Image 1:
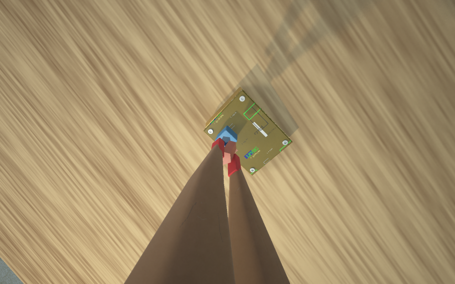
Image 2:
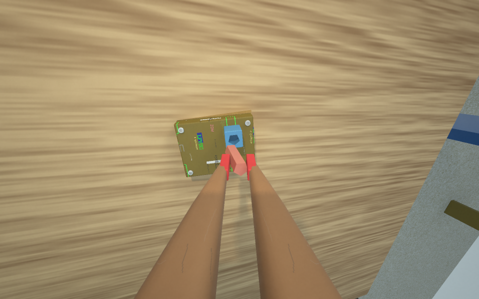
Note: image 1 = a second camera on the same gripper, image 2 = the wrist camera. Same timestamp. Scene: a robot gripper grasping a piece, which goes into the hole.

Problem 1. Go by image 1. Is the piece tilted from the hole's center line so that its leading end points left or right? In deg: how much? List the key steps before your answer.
Leading end at (231, 145)
30 mm back along its center line: (225, 157)
If it were straight, that would be at (229, 161)
The difference has a component of 4.9 px left
At about 1.5 px/mm, that's 4.9 / 1.5 = 3.3 mm
Its rear end leans asin(3.3 / 30) = 6° that way, so its leading end points right
Answer: Right, 6 degrees
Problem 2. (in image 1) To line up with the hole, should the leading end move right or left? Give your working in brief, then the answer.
Leading end at (231, 145), hole at (225, 141)
Gap along the axis ≈ 12.0 mm
Pushed straight in, it lands at (231, 141)
Its miss has a component of 5.8 px right
Scale that way ≈ 1.11 px/mm
Offset = 5.8 / 1.11 = 5.2 mm
Answer: Left
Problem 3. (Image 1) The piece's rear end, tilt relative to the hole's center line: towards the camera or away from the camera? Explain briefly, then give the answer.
Leading end at (231, 145)
30 mm back along its center line: (225, 157)
If it were straight, that would be at (229, 161)
The difference has a component of 3.2 px towards the camera
At about 1.36 px/mm, that's 3.2 / 1.36 = 2.4 mm
Its rear end leans asin(2.4 / 30) = 5° that way, so its leading end points away from the camera
Answer: Towards
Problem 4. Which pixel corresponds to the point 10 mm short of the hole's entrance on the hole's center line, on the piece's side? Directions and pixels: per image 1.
(225, 144)
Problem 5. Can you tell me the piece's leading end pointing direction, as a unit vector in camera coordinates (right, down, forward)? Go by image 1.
[0.17, -0.25, 0.95]
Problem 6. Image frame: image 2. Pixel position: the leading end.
(230, 149)
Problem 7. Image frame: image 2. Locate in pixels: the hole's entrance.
(233, 139)
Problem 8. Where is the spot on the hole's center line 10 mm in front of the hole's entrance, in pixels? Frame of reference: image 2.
(234, 144)
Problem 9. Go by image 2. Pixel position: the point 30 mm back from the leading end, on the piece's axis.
(240, 167)
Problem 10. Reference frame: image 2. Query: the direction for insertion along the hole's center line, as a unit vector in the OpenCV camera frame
[-0.10, -0.40, 0.91]
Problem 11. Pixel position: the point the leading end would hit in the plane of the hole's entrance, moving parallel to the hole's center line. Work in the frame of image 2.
(229, 144)
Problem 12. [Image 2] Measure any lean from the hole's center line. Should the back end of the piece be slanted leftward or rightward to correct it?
It should be slanted leftward.
